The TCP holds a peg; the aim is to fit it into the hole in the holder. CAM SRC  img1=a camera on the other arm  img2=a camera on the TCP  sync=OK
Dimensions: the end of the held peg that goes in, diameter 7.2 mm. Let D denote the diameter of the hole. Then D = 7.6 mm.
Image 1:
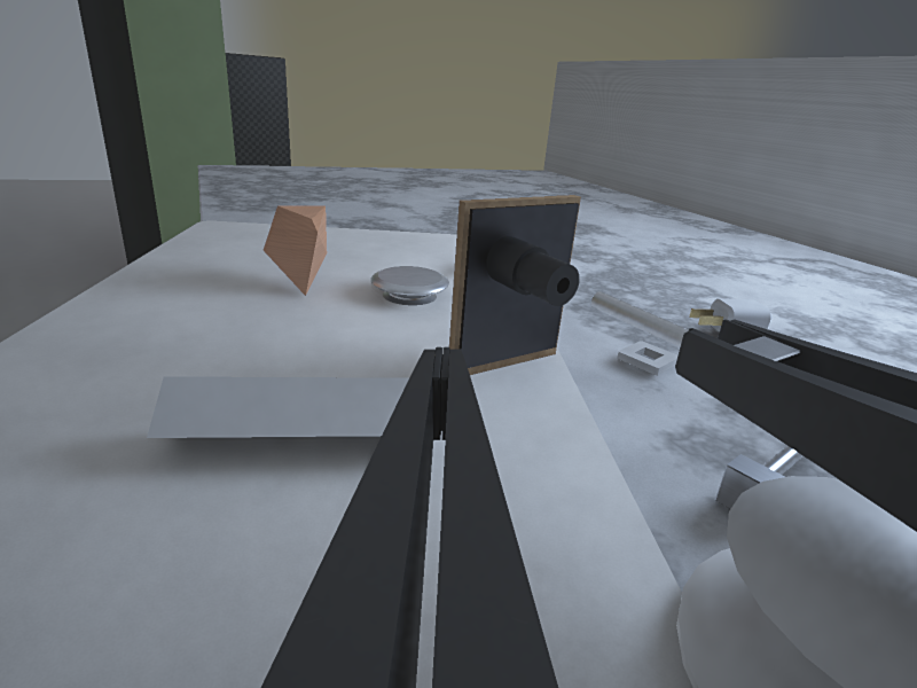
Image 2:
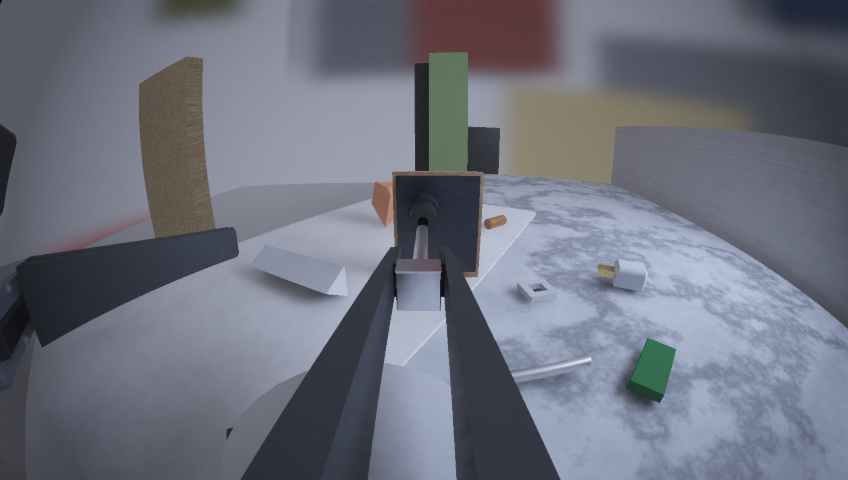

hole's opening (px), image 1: (563, 285)
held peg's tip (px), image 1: (596, 299)
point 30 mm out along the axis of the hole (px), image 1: (613, 308)
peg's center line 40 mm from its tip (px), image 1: (675, 334)
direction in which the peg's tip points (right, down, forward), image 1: [-0.54, -0.39, 0.75]
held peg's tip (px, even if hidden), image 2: (422, 230)
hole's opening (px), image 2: (422, 222)
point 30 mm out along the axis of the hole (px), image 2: (422, 236)
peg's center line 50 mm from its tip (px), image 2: (420, 262)
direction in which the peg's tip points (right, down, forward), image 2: [0.00, -0.35, 0.94]
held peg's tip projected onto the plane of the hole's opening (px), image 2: (422, 221)
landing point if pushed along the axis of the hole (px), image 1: (563, 284)

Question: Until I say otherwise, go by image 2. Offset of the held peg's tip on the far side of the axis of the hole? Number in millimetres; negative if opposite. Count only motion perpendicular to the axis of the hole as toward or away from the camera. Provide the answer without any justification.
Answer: -1

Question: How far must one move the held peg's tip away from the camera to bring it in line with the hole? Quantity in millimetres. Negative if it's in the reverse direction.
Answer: +1
